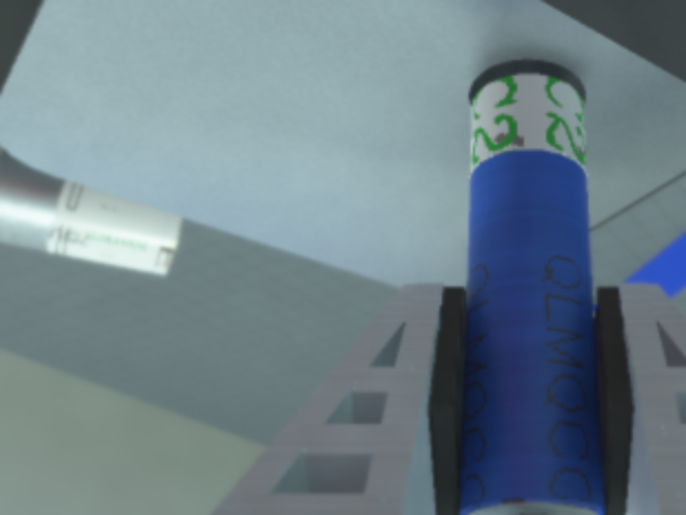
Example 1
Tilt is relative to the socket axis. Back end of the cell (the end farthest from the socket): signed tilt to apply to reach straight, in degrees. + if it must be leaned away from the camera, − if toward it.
-2°
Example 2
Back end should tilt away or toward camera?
toward
